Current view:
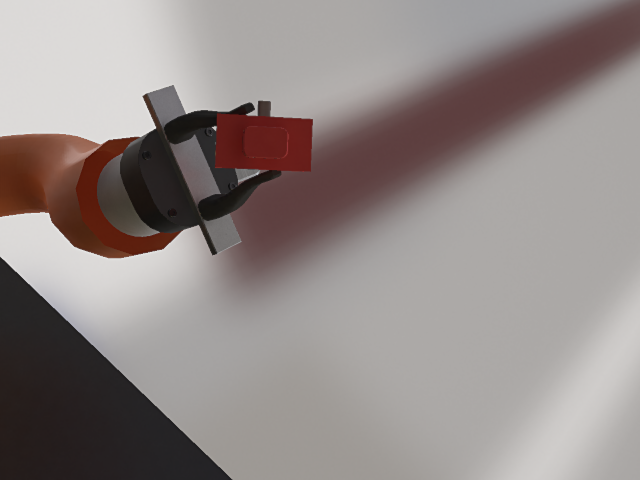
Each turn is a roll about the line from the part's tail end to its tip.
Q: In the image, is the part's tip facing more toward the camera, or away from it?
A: toward

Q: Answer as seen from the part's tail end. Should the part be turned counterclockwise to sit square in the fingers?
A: no

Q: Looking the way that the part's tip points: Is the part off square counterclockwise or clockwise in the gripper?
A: counterclockwise

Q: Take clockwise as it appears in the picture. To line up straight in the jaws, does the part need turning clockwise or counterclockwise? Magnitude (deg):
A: 25 deg counterclockwise
